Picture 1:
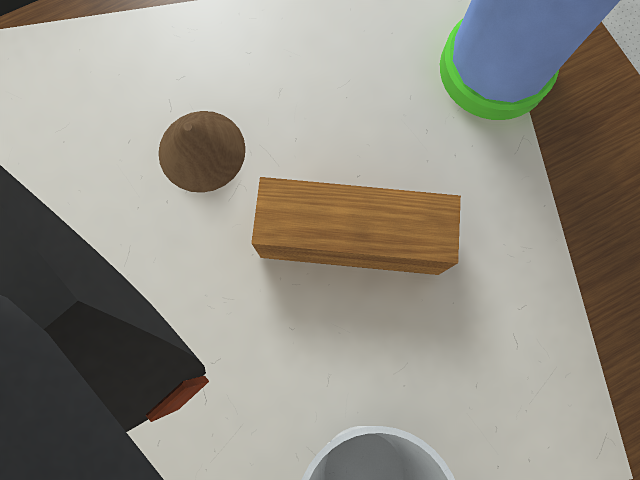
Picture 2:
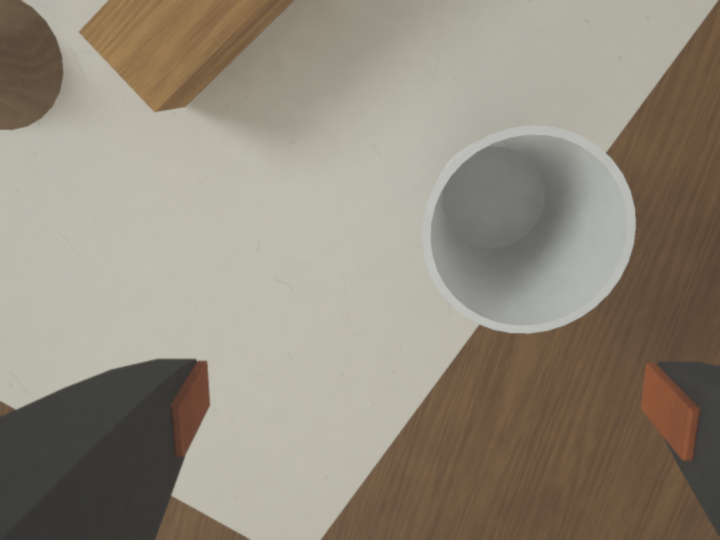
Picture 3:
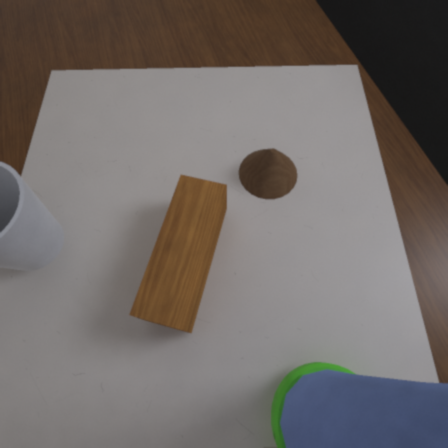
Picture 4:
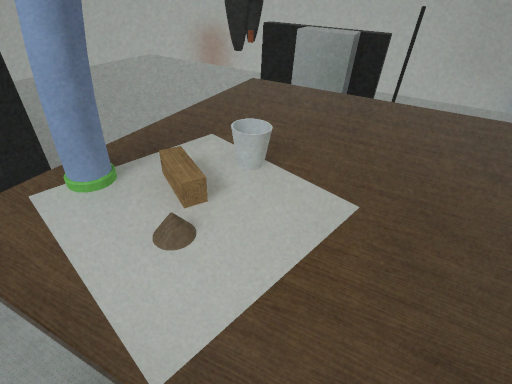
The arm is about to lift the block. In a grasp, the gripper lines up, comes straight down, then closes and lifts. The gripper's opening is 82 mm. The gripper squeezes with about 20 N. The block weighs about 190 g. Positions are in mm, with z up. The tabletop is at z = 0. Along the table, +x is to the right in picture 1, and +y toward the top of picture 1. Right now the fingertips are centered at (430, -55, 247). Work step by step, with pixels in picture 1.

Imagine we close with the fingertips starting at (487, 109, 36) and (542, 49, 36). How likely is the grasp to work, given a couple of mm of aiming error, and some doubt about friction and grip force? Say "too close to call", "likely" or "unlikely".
Open fingertips: (397, 168) and (482, 252)
Their height above the table: 36 mm
Way in: clear.
The fingers overlap it by 17 mm from their tips.
They meet a corner or a slope.
That's too steep for friction to hold.
Answer: unlikely
